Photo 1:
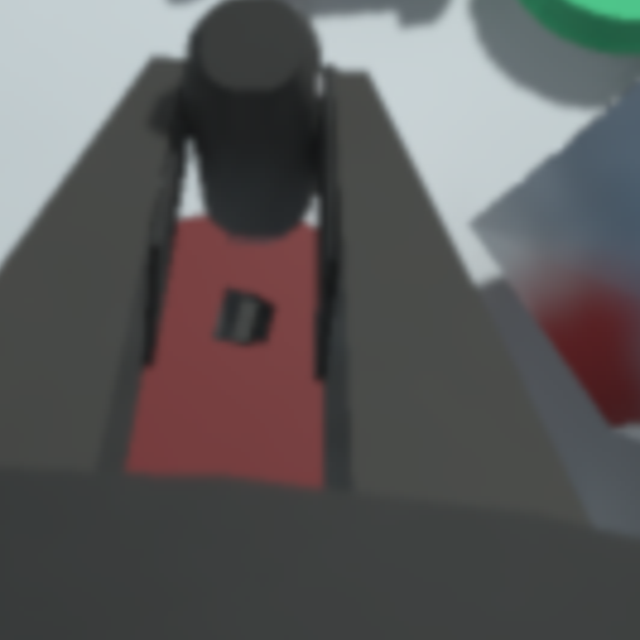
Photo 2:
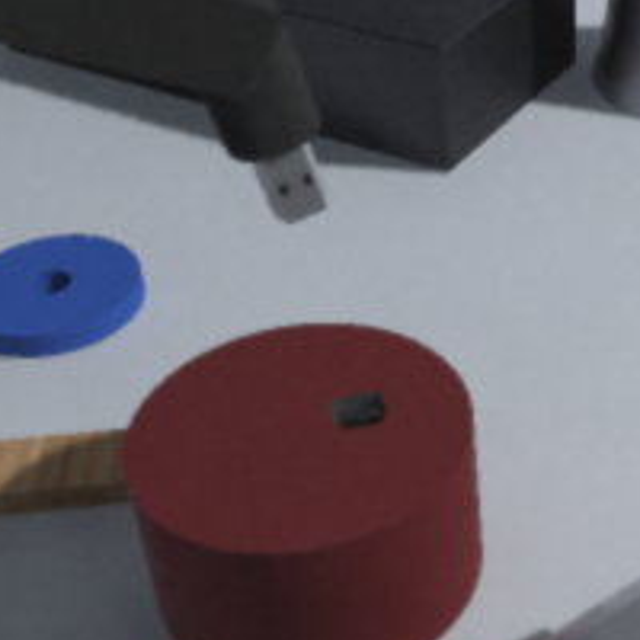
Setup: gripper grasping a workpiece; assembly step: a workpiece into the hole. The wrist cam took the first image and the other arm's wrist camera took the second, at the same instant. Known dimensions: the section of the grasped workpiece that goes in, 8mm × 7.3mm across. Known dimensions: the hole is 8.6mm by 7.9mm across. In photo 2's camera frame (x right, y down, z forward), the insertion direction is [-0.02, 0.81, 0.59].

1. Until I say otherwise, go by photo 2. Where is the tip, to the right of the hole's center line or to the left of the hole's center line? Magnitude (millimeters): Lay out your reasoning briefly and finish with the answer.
Tip at (302, 205), hole at (359, 410)
Gap along the axis ≈ 40.4 mm
Pushed straight in, it lands at (333, 421)
Its miss has a component of 27.1 px to the left
Scale that way ≈ 6.45 px/mm
Offset = 27.1 / 6.45 = 4.2 mm
Answer: Left, 4.2 mm

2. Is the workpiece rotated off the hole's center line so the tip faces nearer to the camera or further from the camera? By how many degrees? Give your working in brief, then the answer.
Tip at (302, 205)
10 mm back along its center line: (278, 147)
If it were straight, that would be at (293, 144)
The difference has a component of 0.2 px nearer to the camera
At about 3.63 px/mm, that's 0.2 / 3.63 = 0.1 mm
Its back end leans asin(0.1 / 10) = 1° that way, so its tip points further from the camera
Answer: Further, 1°

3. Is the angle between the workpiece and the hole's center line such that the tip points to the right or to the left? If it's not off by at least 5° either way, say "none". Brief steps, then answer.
Tip at (302, 205)
10 mm back along its center line: (278, 147)
If it were straight, that would be at (293, 144)
The difference has a component of 15.1 px to the left
At about 7.52 px/mm, that's 15.1 / 7.52 = 2.0 mm
Its back end leans asin(2.0 / 10) = 12° that way, so its tip points to the right
Answer: Right
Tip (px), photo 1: (259, 213)
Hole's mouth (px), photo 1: (245, 318)
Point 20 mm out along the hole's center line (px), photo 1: (250, 256)
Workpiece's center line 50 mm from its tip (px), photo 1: (251, 47)
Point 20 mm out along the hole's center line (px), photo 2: (346, 310)
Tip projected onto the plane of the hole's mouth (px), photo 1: (248, 347)
